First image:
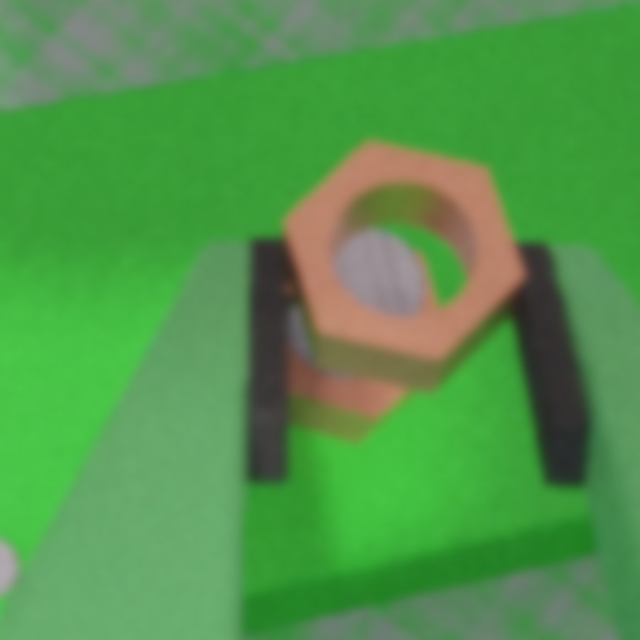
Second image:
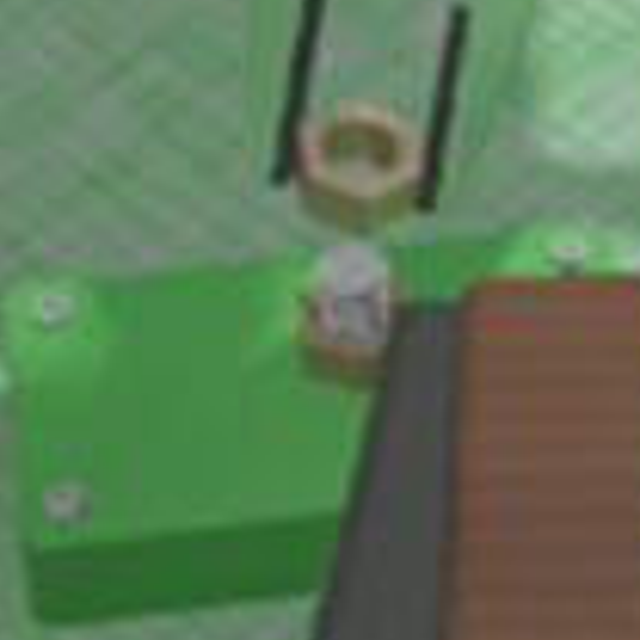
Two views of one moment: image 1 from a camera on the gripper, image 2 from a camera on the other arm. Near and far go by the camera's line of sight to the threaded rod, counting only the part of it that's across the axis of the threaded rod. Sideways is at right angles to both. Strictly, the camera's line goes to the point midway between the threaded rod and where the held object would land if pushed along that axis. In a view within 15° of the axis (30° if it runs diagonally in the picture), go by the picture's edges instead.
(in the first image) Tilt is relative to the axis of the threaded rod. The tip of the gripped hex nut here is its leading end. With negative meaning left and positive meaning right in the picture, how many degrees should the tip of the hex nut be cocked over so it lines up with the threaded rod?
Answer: -7°
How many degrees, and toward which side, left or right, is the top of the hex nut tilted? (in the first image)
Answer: 7 degrees, left
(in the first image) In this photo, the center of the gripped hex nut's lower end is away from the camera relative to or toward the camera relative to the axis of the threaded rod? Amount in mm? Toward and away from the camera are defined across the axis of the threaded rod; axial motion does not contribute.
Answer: 3.4 mm toward
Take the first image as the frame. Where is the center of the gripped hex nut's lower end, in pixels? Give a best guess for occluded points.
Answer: [397, 289]
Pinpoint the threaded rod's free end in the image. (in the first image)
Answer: [369, 280]
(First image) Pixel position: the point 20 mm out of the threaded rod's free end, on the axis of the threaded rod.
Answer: [431, 161]
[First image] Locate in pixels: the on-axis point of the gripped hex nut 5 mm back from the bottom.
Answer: [402, 259]
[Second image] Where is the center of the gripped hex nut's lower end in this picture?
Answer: [354, 189]
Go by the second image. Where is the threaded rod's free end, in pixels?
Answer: [352, 265]
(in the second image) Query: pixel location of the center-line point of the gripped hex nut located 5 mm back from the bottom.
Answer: [359, 159]
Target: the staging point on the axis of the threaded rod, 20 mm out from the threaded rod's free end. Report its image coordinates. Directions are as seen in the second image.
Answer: [348, 144]
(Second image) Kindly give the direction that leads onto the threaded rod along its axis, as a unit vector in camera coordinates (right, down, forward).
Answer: [-0.04, 0.73, 0.69]
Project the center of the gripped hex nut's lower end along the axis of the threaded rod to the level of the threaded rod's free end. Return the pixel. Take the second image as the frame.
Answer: [355, 240]
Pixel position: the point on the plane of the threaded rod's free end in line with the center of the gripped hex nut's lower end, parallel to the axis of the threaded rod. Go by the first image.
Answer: [371, 335]
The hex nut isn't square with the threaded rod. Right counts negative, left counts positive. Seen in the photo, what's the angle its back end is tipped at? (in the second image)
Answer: -8°
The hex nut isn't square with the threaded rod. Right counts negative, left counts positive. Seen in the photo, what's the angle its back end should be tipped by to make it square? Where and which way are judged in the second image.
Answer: 8°
